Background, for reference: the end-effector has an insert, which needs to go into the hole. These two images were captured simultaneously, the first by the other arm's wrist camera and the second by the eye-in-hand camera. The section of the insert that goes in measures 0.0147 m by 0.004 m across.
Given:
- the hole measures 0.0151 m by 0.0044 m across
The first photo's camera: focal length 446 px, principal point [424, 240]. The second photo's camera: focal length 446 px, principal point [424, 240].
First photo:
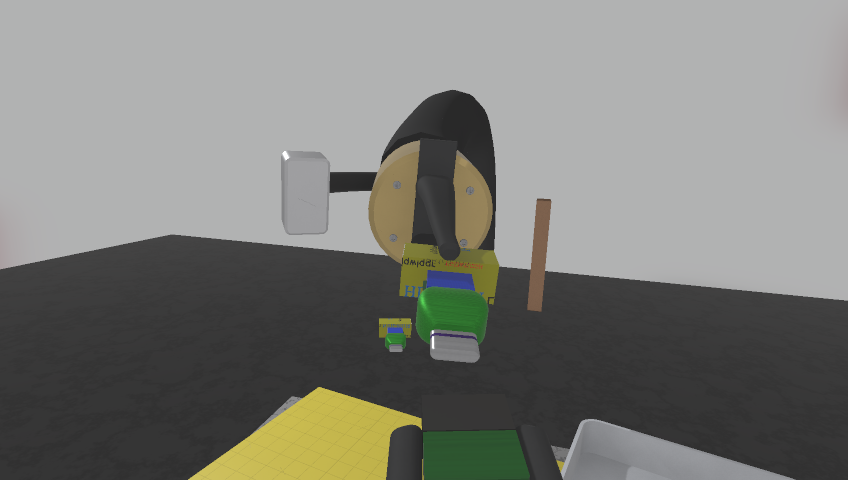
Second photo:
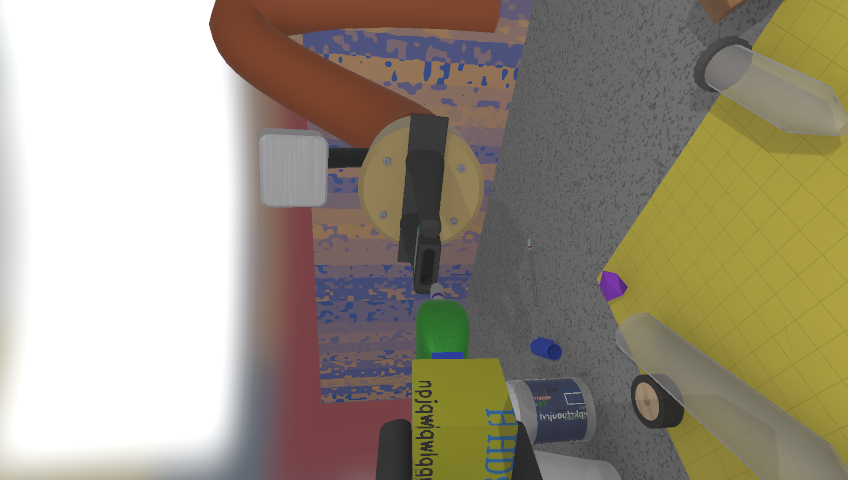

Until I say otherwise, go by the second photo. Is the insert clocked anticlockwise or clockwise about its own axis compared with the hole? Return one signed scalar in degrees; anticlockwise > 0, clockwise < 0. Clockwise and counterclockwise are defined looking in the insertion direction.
+5
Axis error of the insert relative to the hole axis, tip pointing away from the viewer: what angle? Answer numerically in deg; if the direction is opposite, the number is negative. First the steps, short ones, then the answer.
Tip at [436, 301]
50 mm back along its center line: [449, 413]
If it were straight, that would be at [448, 405]
The difference has a component of 8.2 px away from the viewer
At about 3.5 px/mm, that's 8.2 / 3.5 = 2.3 mm
Its tail end leans asin(2.3 / 50) = 3° that way, so its tip points toward the viewer
Answer: -3
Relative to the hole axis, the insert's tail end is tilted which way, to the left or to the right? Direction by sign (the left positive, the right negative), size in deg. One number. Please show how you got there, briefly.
Tip at [436, 301]
50 mm back along its center line: [449, 413]
If it were straight, that would be at [448, 405]
The difference has a component of 0.0 px to the left
At about 4.36 px/mm, that's 0.0 / 4.36 = 0.0 mm
Its tail end leans asin(0.0 / 50) = 0° that way
Answer: 0
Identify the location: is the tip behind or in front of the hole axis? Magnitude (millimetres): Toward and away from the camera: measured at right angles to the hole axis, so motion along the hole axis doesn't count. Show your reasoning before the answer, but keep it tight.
The second photo: tip at [436, 301], hole at [427, 268]
The first photo: tip at [454, 355], hole at [462, 408]
Let g be the gap along the axis, d the offset away from the second photo's camera, and s the offset to the right in the second photo
s ≈ 1.7 mm
In the second photo it looks 11.1 mm out along the axis: 0.41 g + 0.91 d - 0.01 s = 11.1
In the first photo it looks 14.5 mm out along the axis: 0.64 g - 0.28 d - 0.72 s = 14.5
Solving: g = 25.0 mm, d = 1.0 mm
Answer: Behind, 1.0 mm
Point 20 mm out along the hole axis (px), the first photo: [454, 360]
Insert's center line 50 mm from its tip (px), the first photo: [449, 285]
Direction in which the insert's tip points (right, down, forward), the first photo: [-0.02, 0.31, -0.95]
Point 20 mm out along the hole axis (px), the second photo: [430, 292]
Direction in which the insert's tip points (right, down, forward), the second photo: [-0.04, -0.39, 0.92]
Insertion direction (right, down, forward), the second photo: [-0.03, -0.35, 0.94]
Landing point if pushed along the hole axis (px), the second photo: [432, 270]
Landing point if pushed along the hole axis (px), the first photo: [464, 415]
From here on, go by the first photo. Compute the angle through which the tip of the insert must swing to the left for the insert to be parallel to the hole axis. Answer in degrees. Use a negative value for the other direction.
-3
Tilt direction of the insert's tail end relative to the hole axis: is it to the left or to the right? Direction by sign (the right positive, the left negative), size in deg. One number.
+3
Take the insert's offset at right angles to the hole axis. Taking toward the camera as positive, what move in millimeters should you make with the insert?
1.9 mm
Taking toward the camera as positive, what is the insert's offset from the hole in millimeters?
-1.9 mm
